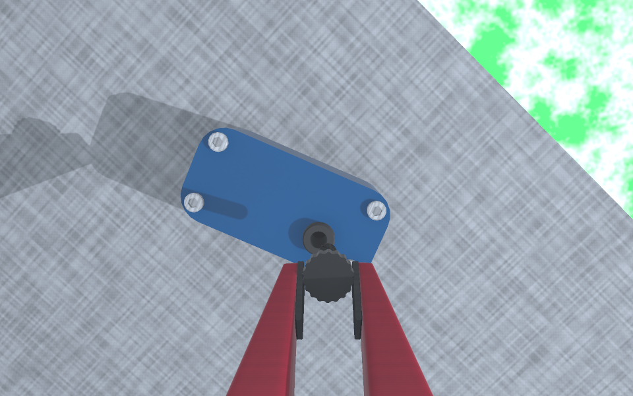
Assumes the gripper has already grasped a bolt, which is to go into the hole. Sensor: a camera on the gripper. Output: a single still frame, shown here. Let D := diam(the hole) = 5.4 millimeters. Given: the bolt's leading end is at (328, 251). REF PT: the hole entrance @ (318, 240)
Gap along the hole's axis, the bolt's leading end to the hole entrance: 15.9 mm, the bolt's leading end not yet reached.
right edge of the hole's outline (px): (327, 240)
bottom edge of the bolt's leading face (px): (327, 259)
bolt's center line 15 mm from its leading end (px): (328, 265)
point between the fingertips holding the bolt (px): (328, 271)
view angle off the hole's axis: 12 degrees
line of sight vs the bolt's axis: 13 degrees
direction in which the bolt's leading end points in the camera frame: [0.02, -0.13, 0.99]
